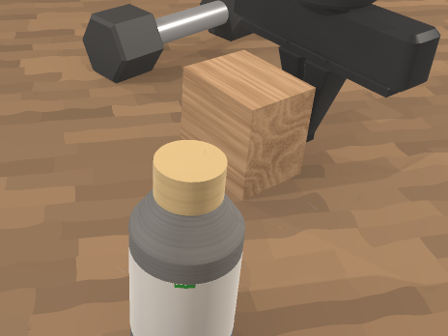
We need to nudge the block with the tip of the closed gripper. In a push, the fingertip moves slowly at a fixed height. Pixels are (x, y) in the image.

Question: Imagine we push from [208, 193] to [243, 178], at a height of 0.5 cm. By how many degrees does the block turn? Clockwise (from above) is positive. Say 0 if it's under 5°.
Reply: -9

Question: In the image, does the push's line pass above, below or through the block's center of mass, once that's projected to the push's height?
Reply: Below it

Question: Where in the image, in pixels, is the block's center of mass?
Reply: [243, 121]

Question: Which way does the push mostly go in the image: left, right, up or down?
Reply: right
